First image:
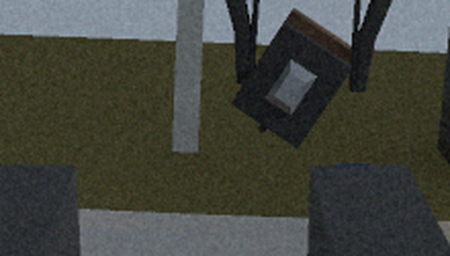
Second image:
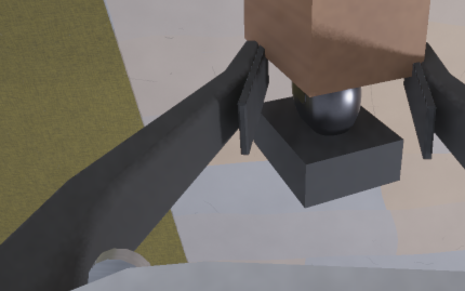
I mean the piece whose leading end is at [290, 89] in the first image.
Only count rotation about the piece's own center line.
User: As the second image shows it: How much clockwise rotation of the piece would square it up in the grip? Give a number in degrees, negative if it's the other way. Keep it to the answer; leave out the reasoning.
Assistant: 30

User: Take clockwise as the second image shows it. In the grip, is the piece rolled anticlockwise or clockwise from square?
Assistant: anticlockwise

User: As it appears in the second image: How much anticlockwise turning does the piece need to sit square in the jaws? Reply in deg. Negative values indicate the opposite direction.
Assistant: -30
